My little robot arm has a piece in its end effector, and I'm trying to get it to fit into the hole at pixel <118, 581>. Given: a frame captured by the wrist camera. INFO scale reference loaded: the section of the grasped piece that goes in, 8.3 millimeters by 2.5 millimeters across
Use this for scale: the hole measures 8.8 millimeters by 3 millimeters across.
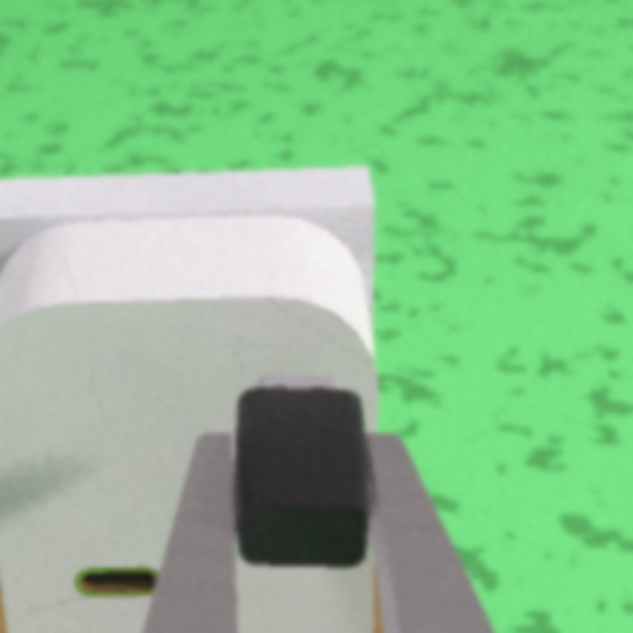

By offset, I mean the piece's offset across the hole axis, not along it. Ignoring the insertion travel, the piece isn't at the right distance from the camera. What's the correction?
Move it farther from the camera.
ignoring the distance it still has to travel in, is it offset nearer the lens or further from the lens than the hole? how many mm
nearer the lens, 31.2 mm
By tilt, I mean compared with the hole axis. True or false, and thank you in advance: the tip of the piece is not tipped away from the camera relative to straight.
False
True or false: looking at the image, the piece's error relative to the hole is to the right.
True
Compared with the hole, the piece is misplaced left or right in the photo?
Right
